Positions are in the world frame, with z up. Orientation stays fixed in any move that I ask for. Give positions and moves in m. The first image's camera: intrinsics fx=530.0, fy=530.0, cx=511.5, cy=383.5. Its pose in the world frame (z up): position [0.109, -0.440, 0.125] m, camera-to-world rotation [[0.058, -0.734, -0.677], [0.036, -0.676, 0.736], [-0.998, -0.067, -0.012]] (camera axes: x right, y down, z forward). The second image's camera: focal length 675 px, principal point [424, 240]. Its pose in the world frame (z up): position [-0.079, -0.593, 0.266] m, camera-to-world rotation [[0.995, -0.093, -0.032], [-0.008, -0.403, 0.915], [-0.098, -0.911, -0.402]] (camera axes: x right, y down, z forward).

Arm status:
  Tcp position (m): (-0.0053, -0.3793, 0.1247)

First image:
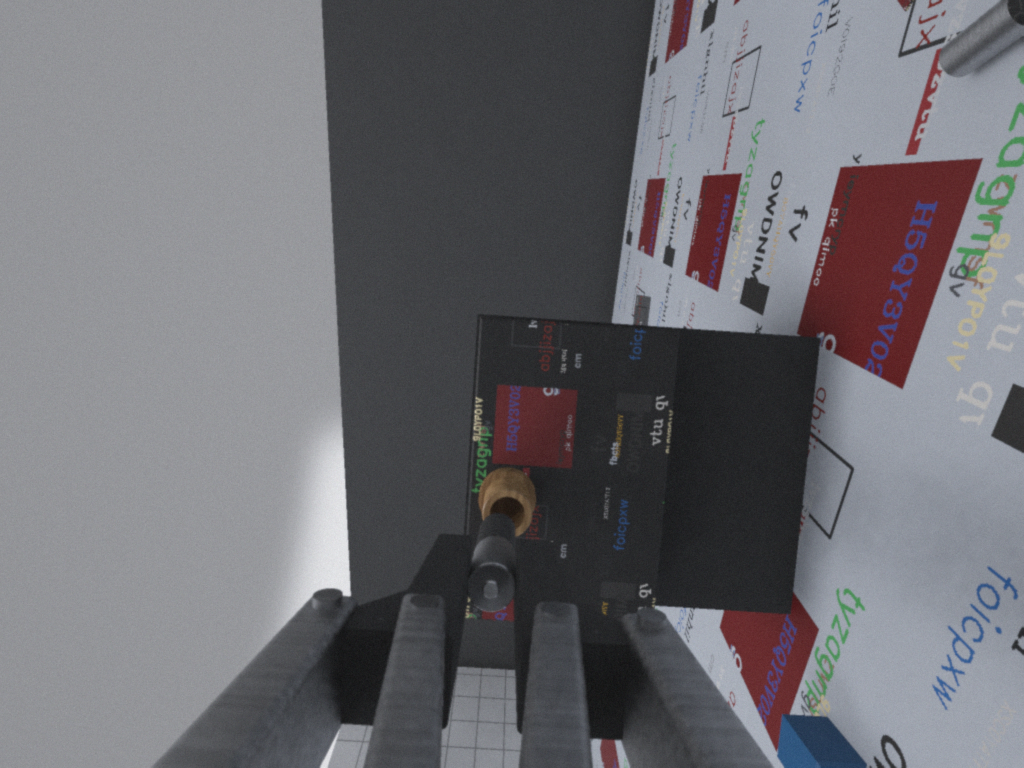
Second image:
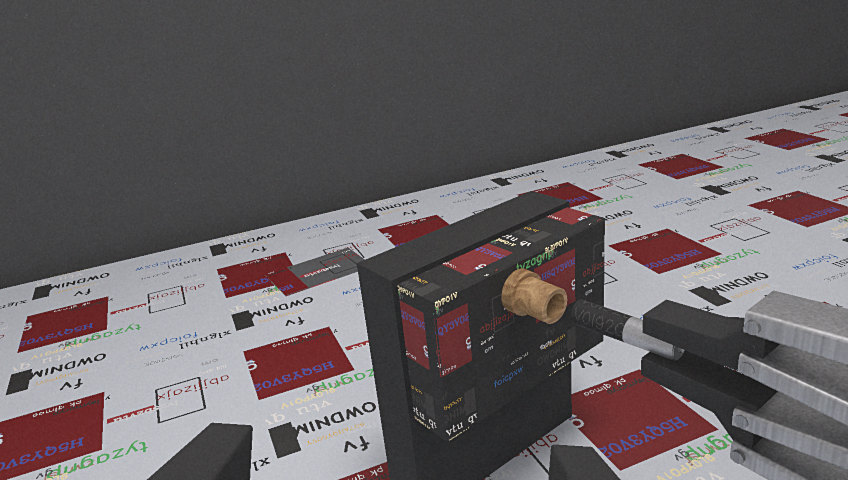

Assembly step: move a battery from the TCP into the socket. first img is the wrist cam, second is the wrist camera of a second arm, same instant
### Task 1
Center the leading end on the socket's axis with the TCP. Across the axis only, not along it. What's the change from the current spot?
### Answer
(0.0008, 0.0007, -0.0027)
